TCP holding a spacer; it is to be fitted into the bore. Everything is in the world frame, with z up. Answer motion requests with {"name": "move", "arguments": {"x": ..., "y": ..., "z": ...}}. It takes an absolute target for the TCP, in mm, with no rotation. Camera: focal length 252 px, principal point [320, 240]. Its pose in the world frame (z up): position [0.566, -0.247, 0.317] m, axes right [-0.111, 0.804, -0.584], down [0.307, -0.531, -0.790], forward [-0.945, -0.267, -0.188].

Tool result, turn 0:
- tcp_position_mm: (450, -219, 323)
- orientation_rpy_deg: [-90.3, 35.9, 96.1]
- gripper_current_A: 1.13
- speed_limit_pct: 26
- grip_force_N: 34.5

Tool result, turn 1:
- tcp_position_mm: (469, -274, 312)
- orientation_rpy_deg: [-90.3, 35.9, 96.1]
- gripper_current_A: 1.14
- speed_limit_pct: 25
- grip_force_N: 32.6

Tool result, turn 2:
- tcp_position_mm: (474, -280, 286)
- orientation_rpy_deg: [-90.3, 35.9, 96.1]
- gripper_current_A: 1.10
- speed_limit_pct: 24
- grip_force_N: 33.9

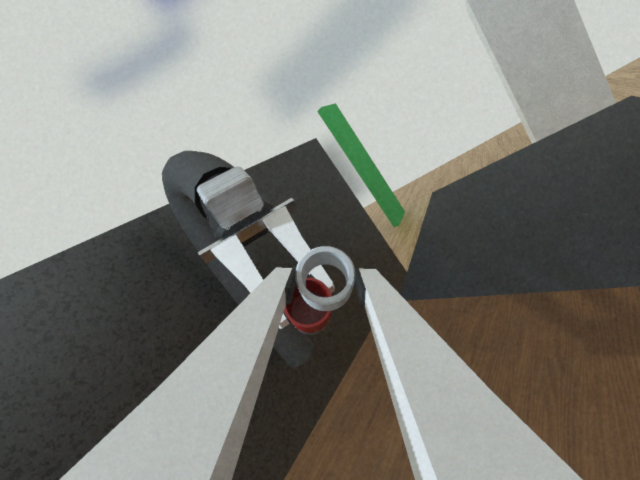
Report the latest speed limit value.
24%
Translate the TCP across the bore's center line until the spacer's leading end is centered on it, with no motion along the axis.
{"name": "move", "arguments": {"x": 476, "y": -288, "z": 290}}
